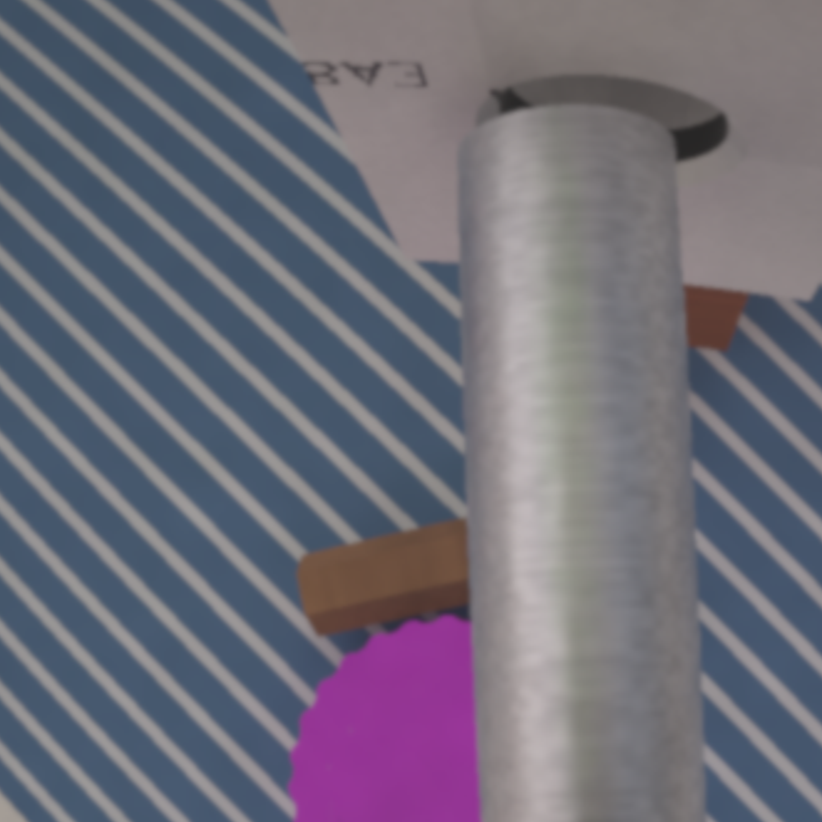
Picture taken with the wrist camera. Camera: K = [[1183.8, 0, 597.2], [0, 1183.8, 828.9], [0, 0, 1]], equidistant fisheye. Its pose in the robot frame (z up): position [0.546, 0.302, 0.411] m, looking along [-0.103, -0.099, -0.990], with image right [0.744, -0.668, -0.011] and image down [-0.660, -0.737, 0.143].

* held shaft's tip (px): [566, 151]
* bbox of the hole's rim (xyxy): [496, 84, 727, 181]
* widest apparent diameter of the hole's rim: 232 px
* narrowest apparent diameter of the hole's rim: 93 px
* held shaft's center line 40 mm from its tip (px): [590, 752]
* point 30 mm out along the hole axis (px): [560, 560]
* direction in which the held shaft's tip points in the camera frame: [-0.04, -0.99, -0.14]
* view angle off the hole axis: 65°
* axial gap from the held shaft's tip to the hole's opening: 2.5 mm
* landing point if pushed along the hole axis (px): [570, 119]
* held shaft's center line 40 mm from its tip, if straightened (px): [494, 749]
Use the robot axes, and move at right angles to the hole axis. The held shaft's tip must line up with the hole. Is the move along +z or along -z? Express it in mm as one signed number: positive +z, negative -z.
-2.3
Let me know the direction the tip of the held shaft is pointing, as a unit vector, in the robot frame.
[0.64, 0.77, 0.00]
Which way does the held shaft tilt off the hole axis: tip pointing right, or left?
left
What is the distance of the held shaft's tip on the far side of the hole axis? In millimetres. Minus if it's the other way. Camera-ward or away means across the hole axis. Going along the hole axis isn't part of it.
-2.1
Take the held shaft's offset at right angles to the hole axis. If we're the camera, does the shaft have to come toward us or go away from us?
away from us
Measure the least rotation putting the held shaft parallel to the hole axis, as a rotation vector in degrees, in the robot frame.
[0, 0, -9]
